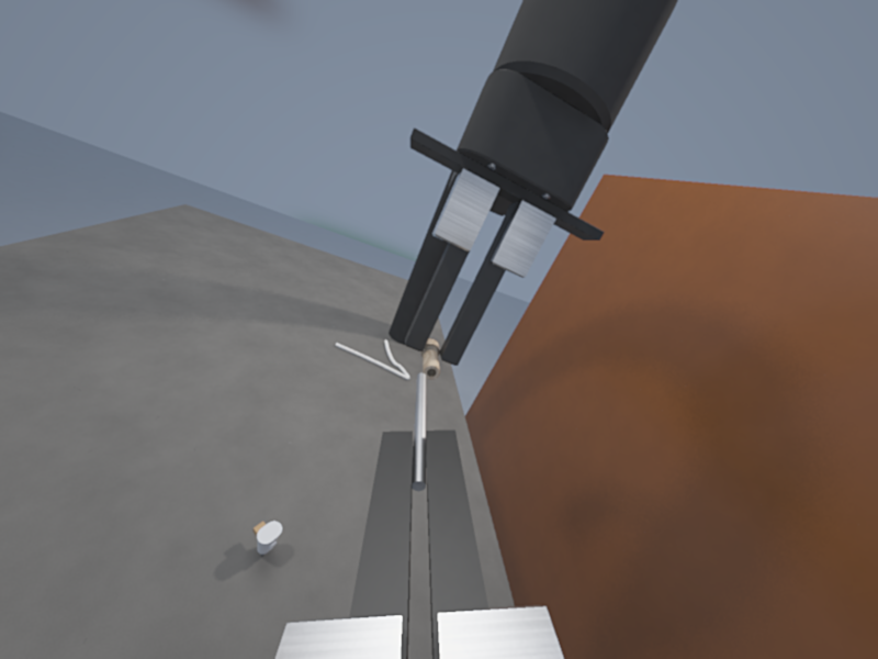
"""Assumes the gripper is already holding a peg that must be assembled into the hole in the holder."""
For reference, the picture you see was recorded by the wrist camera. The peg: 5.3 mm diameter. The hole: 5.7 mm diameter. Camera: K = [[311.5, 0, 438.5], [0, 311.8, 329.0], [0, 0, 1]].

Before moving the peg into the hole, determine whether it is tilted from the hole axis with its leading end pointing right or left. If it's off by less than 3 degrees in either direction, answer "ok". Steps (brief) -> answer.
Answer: Leading end at (421, 376)
50 mm back along its center line: (419, 442)
If it were straight, that would be at (421, 434)
The difference has a component of 2.1 px left
At about 2.36 px/mm, that's 2.1 / 2.36 = 0.9 mm
Its rear end leans asin(0.9 / 50) = 1° that way, so its leading end points right
=> ok

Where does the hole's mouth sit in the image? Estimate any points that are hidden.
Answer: (431, 372)

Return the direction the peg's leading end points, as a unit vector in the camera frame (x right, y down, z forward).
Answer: [-0.04, -0.42, 0.91]

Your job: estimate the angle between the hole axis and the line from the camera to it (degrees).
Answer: 28

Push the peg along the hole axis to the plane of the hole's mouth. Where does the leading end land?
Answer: (421, 371)

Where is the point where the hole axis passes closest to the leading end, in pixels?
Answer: (431, 377)
